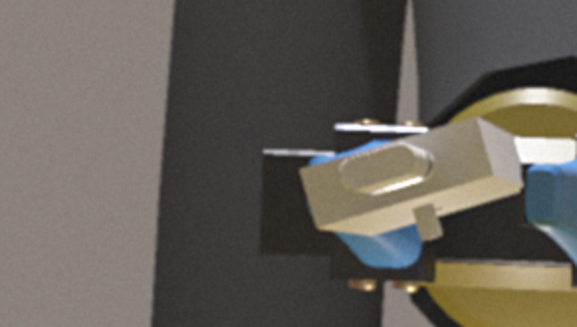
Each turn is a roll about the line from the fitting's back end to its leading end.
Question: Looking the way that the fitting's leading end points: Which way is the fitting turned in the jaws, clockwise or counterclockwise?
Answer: Clockwise

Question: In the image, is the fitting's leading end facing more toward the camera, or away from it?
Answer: Toward
